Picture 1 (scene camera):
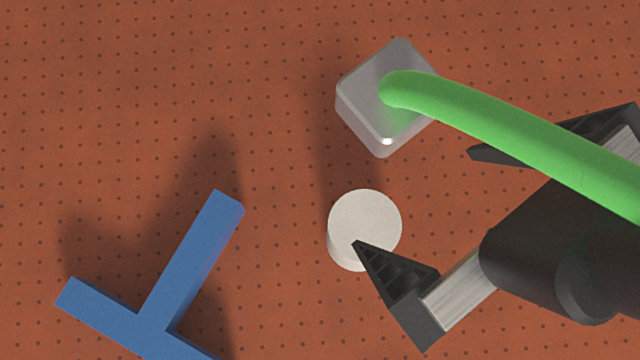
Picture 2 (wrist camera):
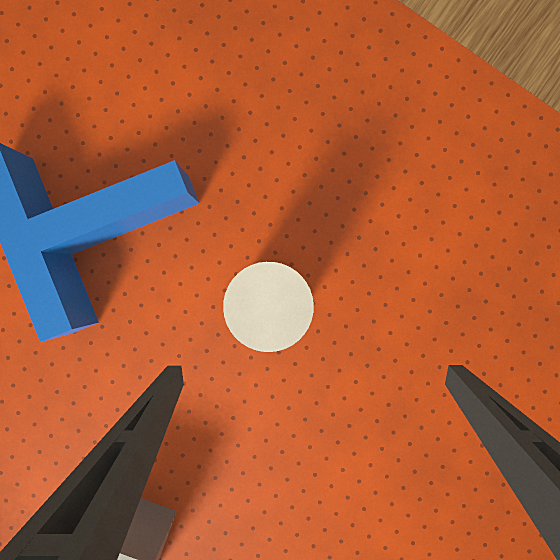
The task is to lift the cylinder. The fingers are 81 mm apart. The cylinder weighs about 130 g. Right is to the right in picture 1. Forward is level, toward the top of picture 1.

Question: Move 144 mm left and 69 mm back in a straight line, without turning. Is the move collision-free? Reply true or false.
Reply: true
